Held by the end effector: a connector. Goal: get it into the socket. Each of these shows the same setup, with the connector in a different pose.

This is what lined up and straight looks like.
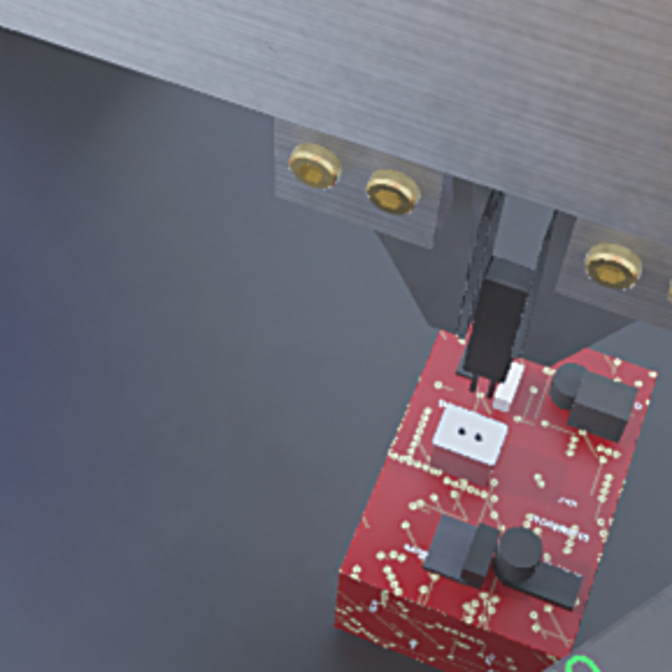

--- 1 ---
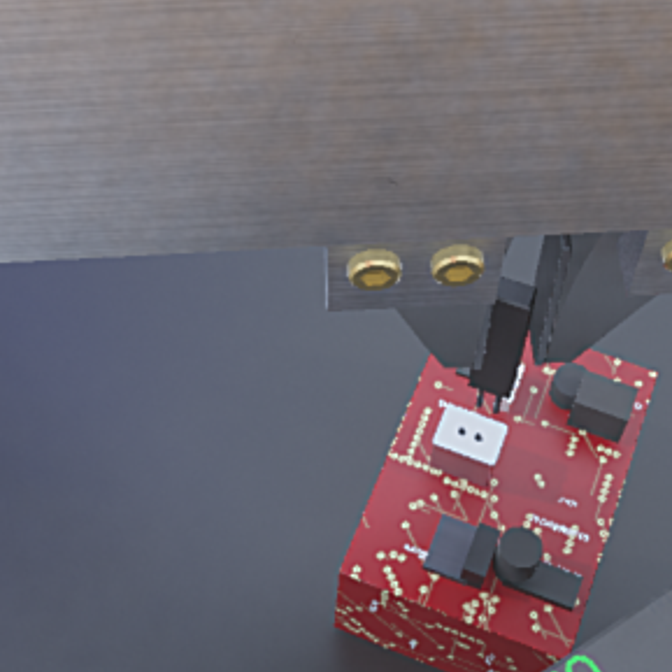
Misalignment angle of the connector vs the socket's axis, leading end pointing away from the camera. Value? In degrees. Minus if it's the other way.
0
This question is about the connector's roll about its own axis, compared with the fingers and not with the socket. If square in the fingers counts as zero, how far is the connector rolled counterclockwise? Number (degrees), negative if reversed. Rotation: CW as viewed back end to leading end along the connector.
-26
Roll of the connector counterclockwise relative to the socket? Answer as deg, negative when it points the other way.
0

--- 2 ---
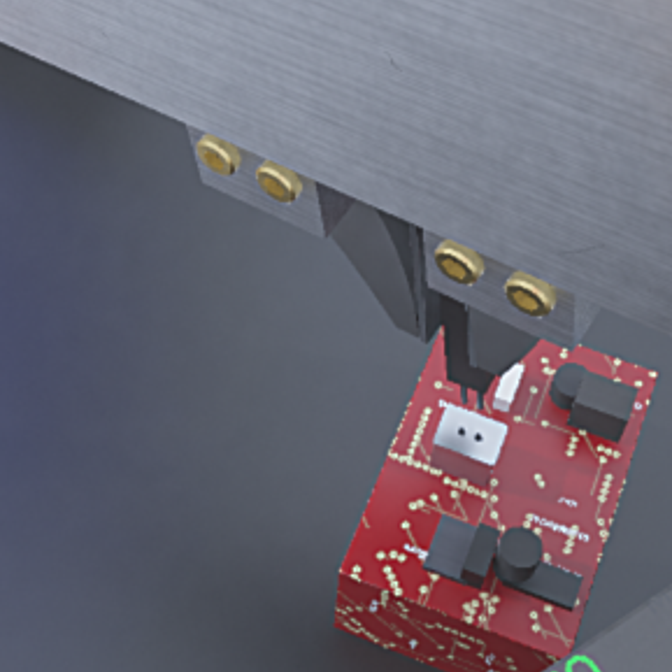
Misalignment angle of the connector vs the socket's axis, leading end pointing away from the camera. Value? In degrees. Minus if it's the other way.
-1
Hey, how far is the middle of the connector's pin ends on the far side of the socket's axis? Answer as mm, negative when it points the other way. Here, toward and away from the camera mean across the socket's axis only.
+2.6
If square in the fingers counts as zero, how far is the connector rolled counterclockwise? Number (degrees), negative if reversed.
+6
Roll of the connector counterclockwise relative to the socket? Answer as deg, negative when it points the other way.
-6

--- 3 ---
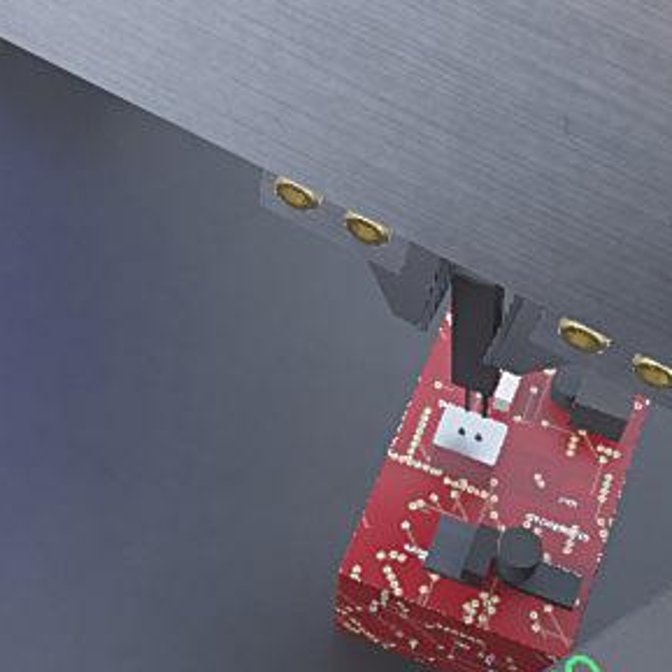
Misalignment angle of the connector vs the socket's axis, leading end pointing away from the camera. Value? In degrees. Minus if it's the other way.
-7
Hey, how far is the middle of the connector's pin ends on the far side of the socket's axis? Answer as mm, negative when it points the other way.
+1.2
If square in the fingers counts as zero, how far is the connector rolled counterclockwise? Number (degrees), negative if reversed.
-1
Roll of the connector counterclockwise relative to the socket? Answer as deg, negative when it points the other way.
-5

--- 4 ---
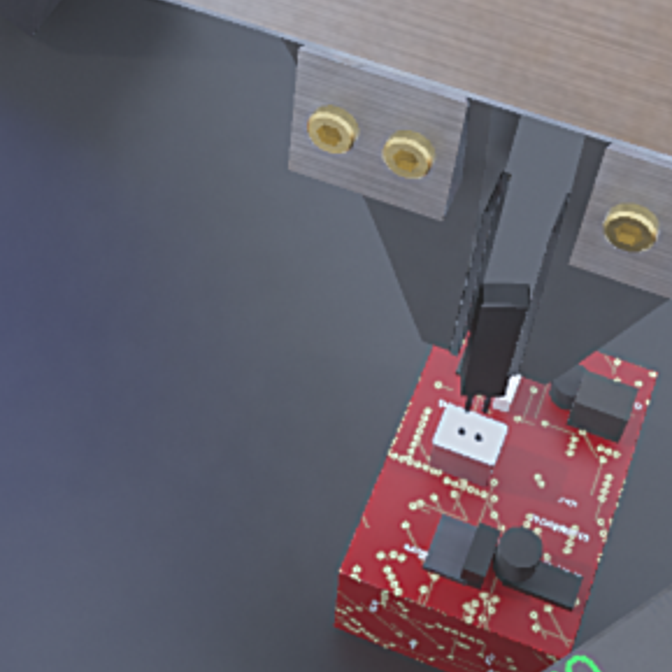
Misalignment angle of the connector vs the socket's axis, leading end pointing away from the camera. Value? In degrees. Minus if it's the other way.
0
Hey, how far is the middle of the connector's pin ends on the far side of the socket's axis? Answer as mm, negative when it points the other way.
-1.6
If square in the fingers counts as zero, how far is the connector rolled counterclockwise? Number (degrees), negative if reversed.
+21
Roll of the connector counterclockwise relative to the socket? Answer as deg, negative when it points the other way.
+21

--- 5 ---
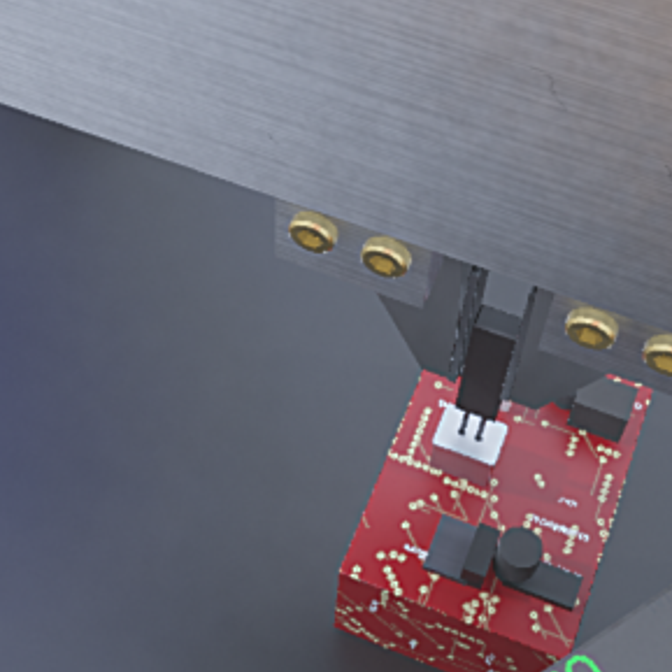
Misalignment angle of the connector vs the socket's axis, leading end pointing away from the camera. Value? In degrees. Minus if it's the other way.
0
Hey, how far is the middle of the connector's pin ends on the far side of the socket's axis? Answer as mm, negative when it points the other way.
0.0
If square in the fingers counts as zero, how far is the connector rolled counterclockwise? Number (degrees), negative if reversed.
0
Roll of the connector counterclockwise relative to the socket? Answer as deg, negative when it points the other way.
0

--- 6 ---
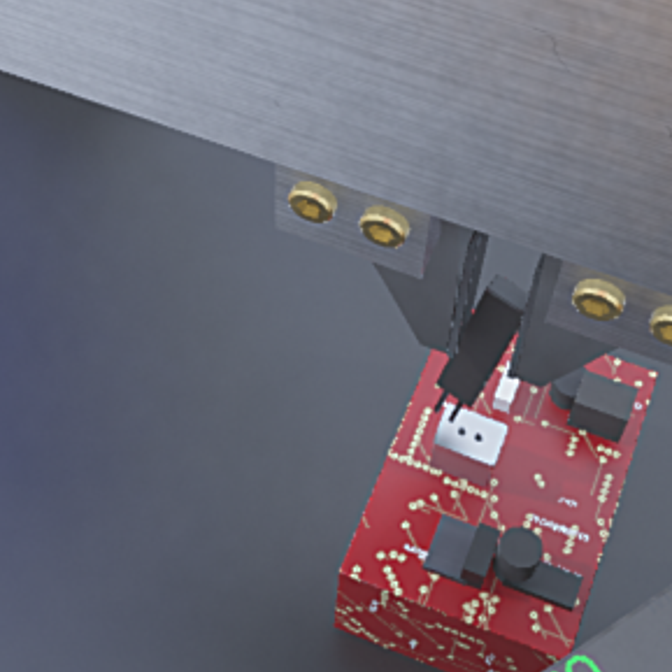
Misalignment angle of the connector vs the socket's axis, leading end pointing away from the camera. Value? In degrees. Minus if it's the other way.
-7
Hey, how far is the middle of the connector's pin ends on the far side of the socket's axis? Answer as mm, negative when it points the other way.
+0.7
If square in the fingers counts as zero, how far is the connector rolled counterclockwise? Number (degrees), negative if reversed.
-11
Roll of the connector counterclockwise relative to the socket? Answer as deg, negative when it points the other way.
-12

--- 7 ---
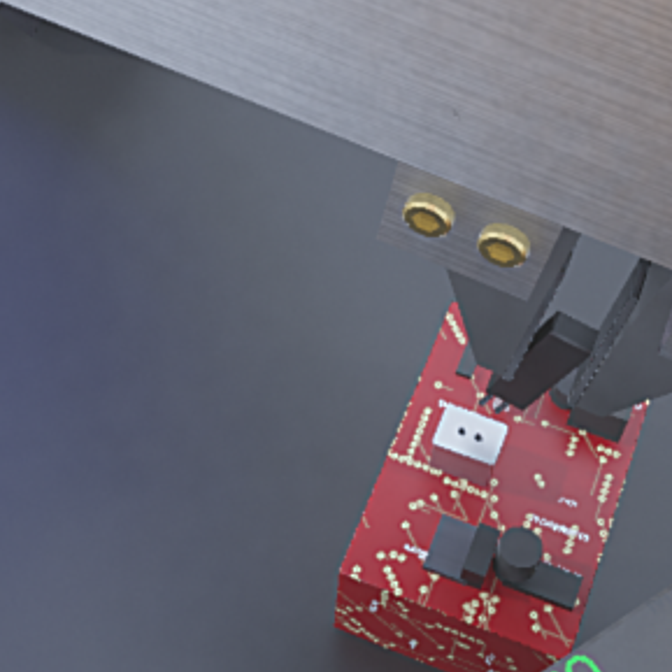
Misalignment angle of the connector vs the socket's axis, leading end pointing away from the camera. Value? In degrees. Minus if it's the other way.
+5
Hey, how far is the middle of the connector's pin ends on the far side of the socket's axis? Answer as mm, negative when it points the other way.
+2.1
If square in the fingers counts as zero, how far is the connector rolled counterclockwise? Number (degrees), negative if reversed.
0
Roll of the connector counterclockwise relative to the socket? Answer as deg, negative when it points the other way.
0
